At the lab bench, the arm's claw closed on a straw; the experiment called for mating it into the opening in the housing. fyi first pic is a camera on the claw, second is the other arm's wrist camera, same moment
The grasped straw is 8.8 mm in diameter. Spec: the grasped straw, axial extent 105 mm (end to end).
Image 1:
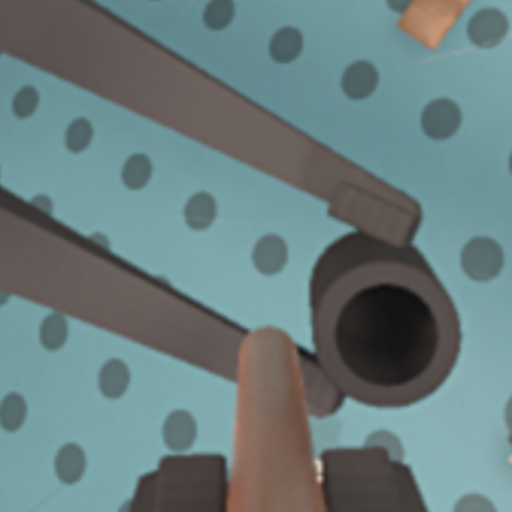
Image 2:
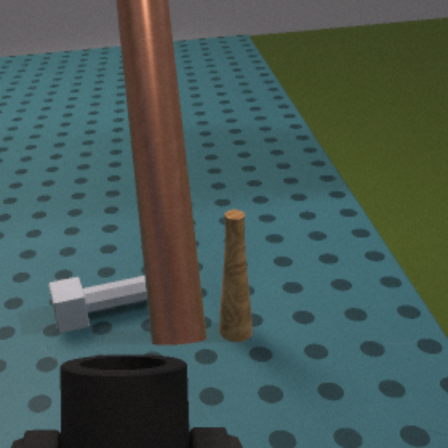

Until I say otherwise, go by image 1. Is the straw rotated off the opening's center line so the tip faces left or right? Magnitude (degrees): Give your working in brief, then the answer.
Tip at (268, 355)
50 mm back along its center line: (272, 438)
If it were straight, that would be at (260, 470)
The difference has a component of 11.9 px right
At about 8.96 px/mm, that's 11.9 / 8.96 = 1.3 mm
Its back end leans asin(1.3 / 50) = 1° that way, so its tip points left
So: 1 degree left
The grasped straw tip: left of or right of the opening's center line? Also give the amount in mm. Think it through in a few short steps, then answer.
Tip at (268, 355), opening at (386, 334)
Gap along the axis ≈ 5.7 mm
Pushed straight in, it lands at (269, 345)
Its miss has a component of 117.7 px left
Scale that way ≈ 6.36 px/mm
Offset = 117.7 / 6.36 = 18.5 mm
So: 18.5 mm left
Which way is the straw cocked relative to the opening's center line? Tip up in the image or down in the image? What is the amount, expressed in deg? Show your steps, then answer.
Tip at (268, 355)
50 mm back along its center line: (272, 438)
If it were straight, that would be at (260, 470)
The difference has a component of 31.8 px up in the image
At about 8.95 px/mm, that's 31.8 / 8.95 = 3.6 mm
Its back end leans asin(3.6 / 50) = 4° that way, so its tip points down in the image
So: 4 degrees down
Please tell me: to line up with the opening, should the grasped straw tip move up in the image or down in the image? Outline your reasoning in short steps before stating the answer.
Tip at (268, 355), opening at (386, 334)
Gap along the axis ≈ 5.7 mm
Pushed straight in, it lands at (269, 345)
Its miss has a component of 12.3 px down in the image
Scale that way ≈ 6.33 px/mm
Offset = 12.3 / 6.33 = 1.9 mm
So: Up
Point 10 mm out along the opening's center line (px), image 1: (392, 351)
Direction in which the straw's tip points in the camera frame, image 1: [0.03, 0.09, 1.00]
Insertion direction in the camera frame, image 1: [0.05, 0.02, 1.00]
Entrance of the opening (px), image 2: (123, 362)
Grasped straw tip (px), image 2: (179, 340)
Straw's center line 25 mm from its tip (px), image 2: (162, 187)
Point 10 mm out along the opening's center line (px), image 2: (122, 308)
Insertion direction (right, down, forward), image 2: [0.02, 0.99, -0.10]
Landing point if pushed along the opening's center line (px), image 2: (180, 377)
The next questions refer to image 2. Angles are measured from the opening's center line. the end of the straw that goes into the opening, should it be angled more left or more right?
left
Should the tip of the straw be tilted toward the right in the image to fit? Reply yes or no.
no
